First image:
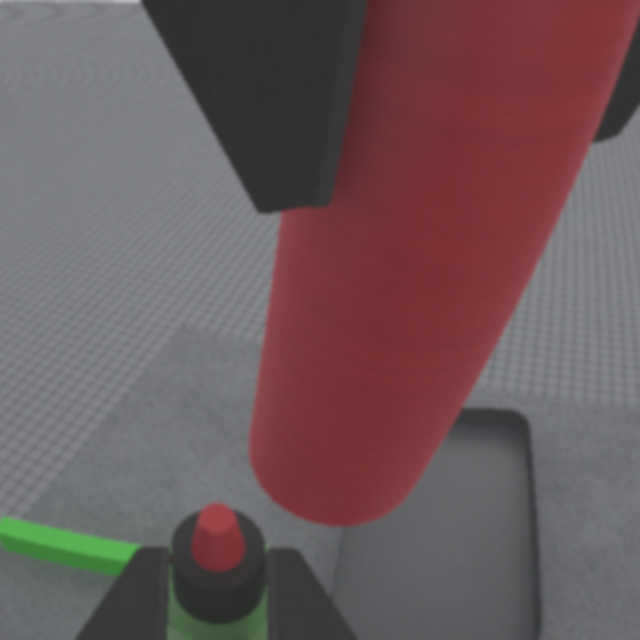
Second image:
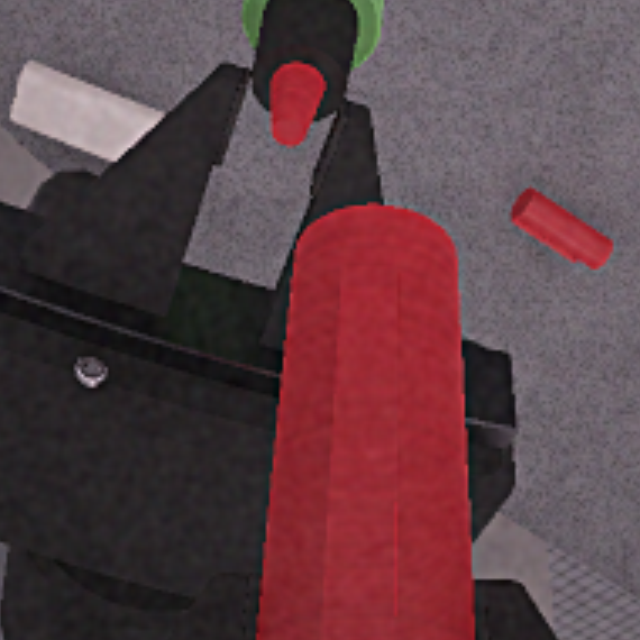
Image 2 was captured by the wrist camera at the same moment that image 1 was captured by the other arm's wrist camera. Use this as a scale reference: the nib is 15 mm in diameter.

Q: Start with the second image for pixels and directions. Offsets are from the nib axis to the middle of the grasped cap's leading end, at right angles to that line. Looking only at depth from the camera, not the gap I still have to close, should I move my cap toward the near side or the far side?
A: Toward the near side.
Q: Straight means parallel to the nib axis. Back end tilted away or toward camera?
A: away
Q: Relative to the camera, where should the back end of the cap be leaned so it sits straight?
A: Toward the camera
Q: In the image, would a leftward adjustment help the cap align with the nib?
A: Yes
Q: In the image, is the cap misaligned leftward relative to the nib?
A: No
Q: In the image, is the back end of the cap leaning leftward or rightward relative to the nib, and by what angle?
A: Rightward, 2°
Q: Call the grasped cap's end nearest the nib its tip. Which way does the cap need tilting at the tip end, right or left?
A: Right
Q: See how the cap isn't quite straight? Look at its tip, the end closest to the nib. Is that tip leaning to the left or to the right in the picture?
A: Left
